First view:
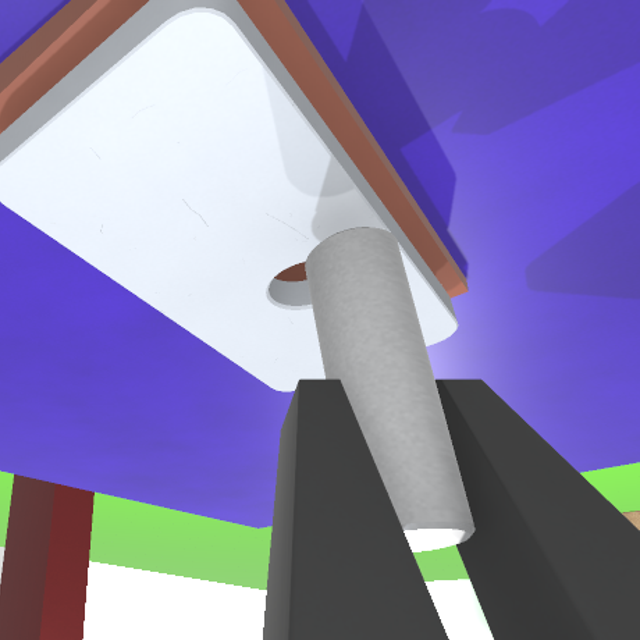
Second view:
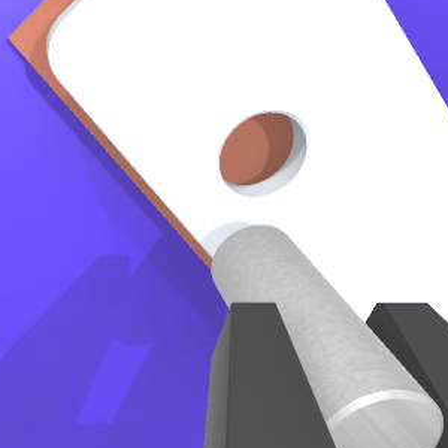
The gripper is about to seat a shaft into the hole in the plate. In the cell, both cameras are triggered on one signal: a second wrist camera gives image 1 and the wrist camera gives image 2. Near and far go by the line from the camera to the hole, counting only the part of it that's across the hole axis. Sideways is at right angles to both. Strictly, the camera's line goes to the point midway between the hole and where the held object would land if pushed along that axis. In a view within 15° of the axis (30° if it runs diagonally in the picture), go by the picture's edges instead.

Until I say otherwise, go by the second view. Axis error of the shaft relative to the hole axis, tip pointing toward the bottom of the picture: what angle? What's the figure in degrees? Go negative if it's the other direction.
0
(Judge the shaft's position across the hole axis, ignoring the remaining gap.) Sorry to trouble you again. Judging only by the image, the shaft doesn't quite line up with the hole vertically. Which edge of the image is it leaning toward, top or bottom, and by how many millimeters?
Bottom, 19.2 mm
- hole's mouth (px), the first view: (308, 286)
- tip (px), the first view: (349, 254)
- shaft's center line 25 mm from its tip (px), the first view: (375, 367)
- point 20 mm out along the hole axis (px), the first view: (322, 363)
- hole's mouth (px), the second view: (263, 157)
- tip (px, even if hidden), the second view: (251, 261)
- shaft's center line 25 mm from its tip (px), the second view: (296, 324)
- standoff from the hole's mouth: 6.9 mm
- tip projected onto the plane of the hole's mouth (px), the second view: (241, 247)
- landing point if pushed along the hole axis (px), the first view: (343, 226)
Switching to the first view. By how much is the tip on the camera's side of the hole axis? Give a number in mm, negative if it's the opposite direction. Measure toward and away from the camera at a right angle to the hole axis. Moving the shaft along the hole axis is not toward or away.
+17.0
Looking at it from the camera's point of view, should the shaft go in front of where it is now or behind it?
behind
